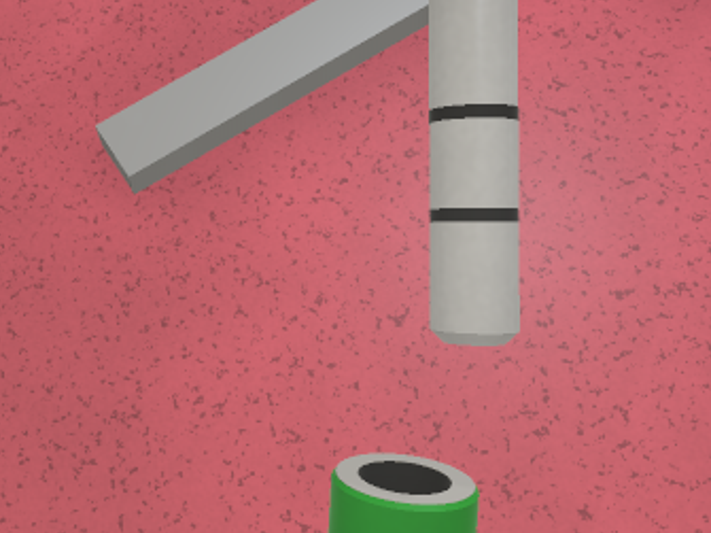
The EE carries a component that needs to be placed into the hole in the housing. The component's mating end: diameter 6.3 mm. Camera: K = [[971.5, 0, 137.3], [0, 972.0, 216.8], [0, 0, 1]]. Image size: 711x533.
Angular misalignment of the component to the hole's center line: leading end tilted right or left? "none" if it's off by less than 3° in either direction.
right
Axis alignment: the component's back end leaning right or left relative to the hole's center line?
left
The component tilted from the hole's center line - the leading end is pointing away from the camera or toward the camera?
toward
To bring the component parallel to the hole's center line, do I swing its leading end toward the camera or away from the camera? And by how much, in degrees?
7° away
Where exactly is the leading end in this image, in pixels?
(474, 342)
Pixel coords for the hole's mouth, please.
(404, 477)
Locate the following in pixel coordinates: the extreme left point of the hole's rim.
(357, 471)
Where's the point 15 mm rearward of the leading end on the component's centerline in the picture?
(473, 142)
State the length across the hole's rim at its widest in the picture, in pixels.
95
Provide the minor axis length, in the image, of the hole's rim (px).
32
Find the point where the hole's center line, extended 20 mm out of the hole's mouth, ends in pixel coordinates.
(420, 217)
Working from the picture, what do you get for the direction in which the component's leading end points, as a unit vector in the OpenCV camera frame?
[0.00, 1.00, -0.02]
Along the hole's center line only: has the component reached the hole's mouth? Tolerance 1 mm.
no
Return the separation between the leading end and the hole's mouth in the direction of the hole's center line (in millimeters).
10.8
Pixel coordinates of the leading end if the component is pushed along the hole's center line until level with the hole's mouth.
(464, 481)
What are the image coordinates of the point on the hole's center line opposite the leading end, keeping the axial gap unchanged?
(412, 339)
